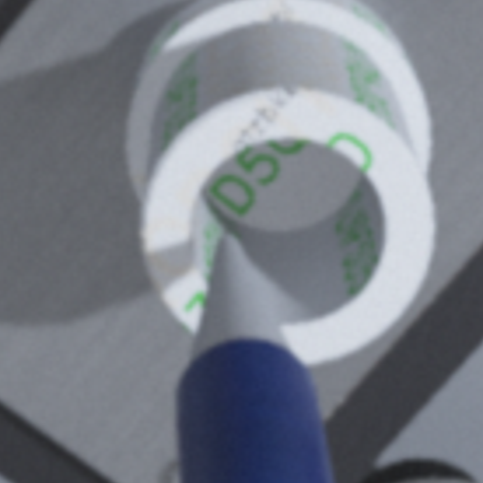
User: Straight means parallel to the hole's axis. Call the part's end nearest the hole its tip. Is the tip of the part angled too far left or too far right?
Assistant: Too far left
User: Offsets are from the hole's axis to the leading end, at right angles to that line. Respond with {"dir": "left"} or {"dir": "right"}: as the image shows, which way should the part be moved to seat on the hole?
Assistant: {"dir": "right"}
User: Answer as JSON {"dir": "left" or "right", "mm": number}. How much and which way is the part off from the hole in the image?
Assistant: {"dir": "left", "mm": 5}
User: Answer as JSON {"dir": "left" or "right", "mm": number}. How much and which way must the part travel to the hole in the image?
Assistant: {"dir": "right", "mm": 5}
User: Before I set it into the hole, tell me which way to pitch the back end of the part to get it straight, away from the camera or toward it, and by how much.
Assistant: Toward the camera by 6.4°
